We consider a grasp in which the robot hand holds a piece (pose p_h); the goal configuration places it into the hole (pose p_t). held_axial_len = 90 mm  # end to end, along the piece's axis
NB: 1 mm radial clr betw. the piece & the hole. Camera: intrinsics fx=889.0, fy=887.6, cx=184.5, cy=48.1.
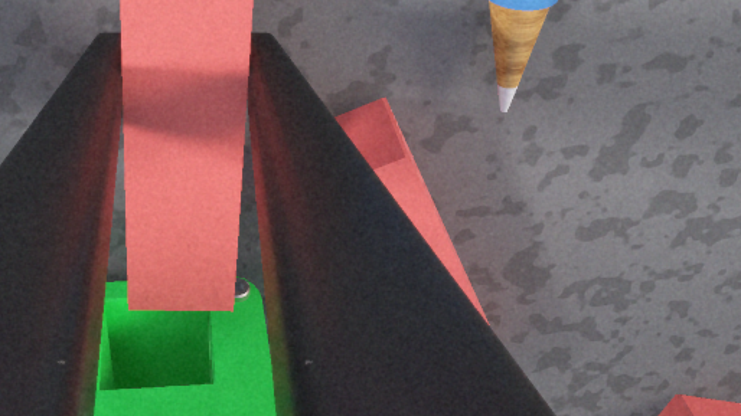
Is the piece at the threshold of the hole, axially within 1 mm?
No

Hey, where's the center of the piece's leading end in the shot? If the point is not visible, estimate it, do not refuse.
(180,274)

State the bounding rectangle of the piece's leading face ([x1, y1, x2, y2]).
[131, 240, 229, 310]

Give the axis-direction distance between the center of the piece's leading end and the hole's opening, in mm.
12 mm

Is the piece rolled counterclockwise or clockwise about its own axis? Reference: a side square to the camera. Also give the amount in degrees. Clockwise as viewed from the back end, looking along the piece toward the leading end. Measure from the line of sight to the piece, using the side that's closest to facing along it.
Counterclockwise, 0.6 deg

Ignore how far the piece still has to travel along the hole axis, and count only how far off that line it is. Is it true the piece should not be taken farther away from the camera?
Yes

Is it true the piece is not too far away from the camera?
No

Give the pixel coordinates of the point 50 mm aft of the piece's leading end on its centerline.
(184,83)

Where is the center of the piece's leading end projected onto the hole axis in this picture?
(152,299)

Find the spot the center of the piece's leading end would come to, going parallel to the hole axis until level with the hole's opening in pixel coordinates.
(183,314)

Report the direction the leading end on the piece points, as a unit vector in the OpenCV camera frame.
[-0.02, 0.85, 0.52]

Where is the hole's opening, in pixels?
(155,339)
